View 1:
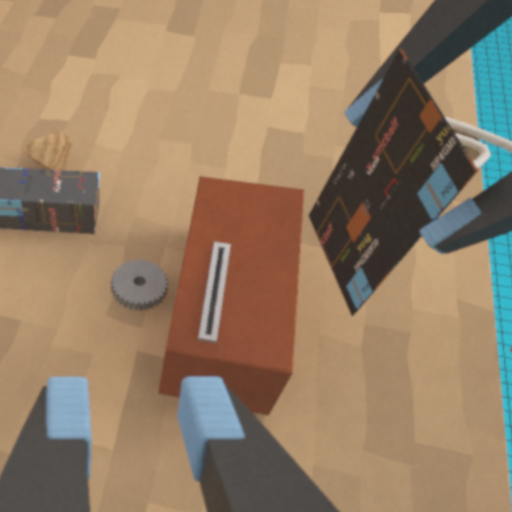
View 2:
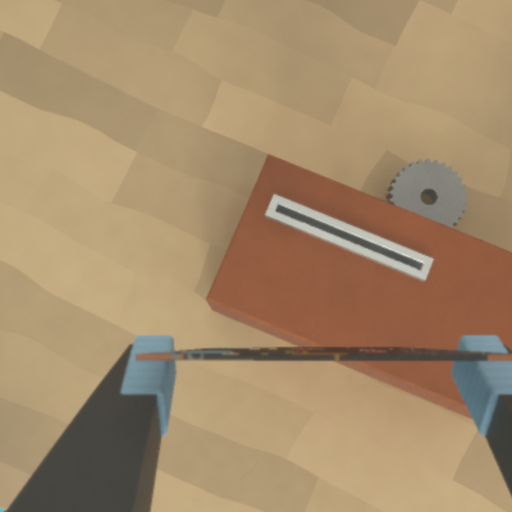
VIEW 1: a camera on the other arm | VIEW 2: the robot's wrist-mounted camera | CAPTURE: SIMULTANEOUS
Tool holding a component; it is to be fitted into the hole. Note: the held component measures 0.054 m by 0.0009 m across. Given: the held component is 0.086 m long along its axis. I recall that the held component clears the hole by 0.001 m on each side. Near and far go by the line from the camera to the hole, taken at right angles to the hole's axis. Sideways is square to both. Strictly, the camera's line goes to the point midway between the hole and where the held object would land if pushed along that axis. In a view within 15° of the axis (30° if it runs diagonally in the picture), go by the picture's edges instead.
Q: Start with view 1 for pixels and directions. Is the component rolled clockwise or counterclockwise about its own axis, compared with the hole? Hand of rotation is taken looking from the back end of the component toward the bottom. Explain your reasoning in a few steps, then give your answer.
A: Across its bottom, its midline runs from (309, 217) to (351, 313)
Matched to the hole, that would run from (332, 218) to (326, 312)
So it's rolled about 23° counterclockwise
So: Counterclockwise
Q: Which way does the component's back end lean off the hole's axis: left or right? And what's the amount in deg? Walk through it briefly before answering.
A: Bottom at (329, 263)
50 mm back along its center line: (382, 185)
If it were straight, that would be at (373, 177)
The difference has a component of 11.0 px right
At about 2.96 px/mm, that's 11.0 / 2.96 = 3.7 mm
Its back end leans asin(3.7 / 50) = 4° that way, so its bottom points left
So: Right, 4°
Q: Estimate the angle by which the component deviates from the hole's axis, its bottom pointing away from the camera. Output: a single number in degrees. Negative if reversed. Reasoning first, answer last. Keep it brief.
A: If it were straight, the component would be seen about 43° from end-on
It's seen about 41° from end-on
Its back end leans 43 - 41 = 2° closer to the camera, so its bottom points farther from the camera
So: 2
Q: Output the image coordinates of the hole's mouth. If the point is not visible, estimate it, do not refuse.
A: (215, 288)
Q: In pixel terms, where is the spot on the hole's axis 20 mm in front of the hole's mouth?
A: (222, 263)
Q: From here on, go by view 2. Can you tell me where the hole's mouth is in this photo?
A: (349, 236)
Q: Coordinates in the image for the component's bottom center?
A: (308, 348)
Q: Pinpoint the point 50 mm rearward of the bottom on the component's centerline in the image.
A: (315, 352)
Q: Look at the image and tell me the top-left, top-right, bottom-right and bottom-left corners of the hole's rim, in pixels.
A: (278, 203), (423, 263), (420, 270), (275, 210)
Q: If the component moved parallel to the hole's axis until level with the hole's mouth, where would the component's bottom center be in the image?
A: (297, 350)
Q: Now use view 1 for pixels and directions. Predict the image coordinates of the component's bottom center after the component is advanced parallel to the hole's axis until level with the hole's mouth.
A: (307, 306)
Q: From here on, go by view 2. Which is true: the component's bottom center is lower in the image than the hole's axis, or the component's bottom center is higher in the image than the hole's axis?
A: Lower
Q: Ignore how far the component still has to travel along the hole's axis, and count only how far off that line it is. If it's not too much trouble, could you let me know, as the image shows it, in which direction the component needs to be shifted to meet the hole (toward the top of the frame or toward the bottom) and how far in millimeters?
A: Toward the top of the frame, 40.4 mm
